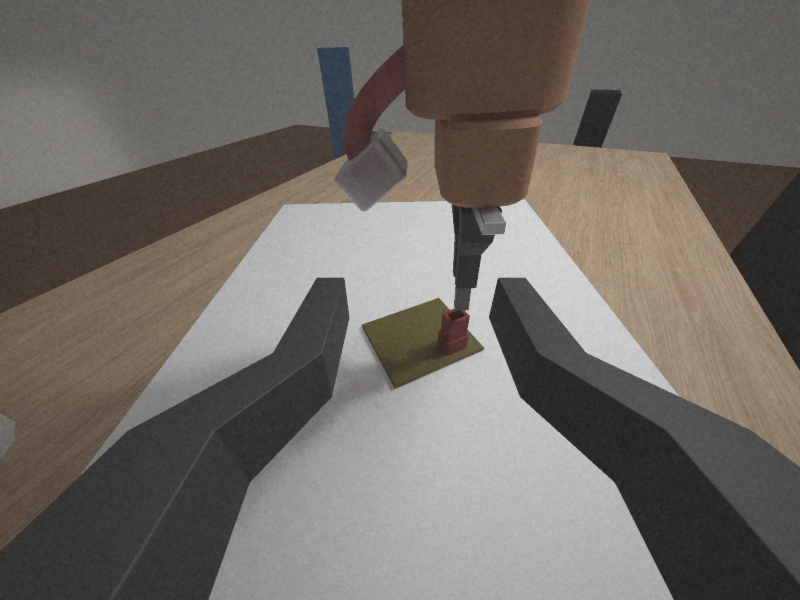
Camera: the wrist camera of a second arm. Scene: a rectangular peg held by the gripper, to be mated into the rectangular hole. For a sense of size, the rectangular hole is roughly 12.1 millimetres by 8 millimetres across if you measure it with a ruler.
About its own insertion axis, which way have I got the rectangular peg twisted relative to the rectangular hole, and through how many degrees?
Clockwise, through 27 degrees.
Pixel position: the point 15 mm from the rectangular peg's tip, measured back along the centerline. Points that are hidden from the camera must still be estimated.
(462, 292)
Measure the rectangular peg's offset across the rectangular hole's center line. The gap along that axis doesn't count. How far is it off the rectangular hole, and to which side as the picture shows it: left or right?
3.1 mm to the right
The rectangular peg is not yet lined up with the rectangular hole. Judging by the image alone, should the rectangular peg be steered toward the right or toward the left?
Toward the left
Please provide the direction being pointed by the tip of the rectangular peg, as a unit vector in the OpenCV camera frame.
[0.06, 0.77, 0.64]
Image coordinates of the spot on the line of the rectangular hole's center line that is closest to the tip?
(457, 304)
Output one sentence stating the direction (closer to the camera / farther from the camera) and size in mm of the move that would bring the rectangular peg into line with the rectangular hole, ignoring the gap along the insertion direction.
Move it 3.6 mm farther from the camera.
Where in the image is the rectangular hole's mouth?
(456, 314)
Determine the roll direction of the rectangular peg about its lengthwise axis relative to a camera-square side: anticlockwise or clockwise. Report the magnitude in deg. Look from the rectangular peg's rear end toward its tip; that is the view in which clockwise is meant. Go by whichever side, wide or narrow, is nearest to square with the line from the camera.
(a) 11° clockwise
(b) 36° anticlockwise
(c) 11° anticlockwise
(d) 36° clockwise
c
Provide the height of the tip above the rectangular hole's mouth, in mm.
11.3 mm
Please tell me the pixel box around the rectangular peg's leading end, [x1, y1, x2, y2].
[453, 305, 468, 310]
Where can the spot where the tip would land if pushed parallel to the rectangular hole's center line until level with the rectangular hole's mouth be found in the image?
(459, 318)
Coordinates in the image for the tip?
(461, 307)
